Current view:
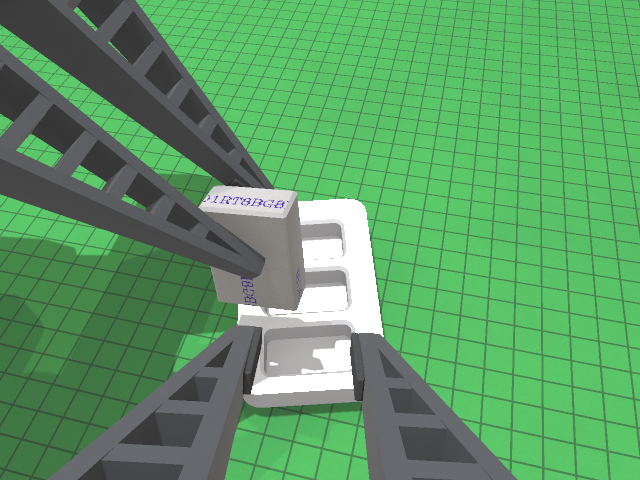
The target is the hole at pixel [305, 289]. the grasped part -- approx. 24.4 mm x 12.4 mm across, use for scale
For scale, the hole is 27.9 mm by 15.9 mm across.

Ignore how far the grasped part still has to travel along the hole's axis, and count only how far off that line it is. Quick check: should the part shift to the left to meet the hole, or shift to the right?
It should shift to the right.
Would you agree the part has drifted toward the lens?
Yes
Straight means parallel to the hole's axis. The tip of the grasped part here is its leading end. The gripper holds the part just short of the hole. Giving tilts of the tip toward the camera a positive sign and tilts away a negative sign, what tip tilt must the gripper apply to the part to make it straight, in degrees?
-15°
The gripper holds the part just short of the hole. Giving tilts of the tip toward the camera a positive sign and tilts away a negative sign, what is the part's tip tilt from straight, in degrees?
+15°
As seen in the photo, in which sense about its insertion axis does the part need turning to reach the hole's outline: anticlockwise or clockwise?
anticlockwise
